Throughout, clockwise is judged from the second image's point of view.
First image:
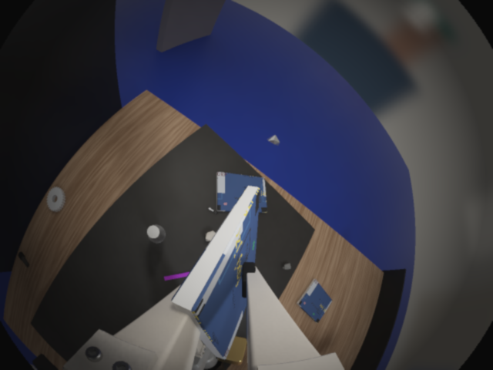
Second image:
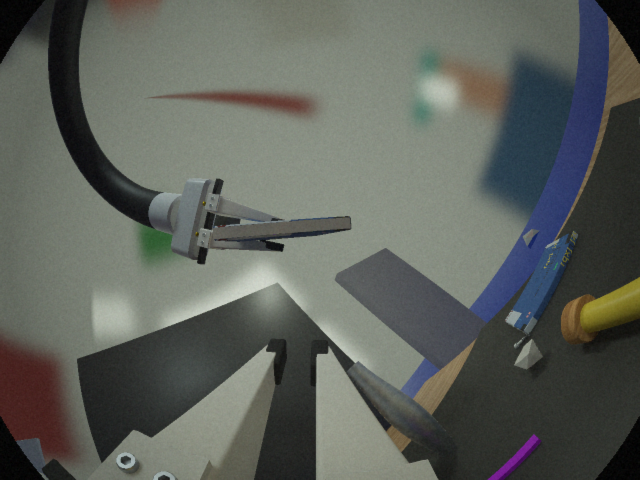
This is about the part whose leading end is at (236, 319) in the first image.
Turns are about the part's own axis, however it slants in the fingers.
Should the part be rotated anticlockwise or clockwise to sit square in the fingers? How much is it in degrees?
17 degrees clockwise
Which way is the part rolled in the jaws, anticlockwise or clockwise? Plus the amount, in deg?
17 degrees anticlockwise
